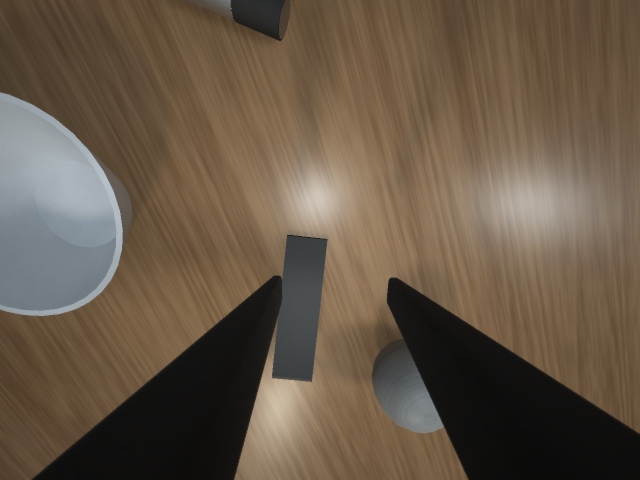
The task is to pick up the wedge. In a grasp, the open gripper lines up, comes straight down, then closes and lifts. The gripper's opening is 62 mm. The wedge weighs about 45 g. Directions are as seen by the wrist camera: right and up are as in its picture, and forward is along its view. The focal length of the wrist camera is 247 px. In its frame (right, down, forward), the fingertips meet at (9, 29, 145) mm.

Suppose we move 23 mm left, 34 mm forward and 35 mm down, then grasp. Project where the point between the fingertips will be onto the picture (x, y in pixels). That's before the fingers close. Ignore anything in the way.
(299, 328)

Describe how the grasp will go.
The fingers miss it, and close on air.

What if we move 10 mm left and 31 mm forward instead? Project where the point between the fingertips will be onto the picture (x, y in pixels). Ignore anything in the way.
(318, 280)

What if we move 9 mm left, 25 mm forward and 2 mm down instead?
(318, 284)

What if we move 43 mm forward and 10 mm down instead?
(331, 290)

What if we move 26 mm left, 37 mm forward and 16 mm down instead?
(295, 301)
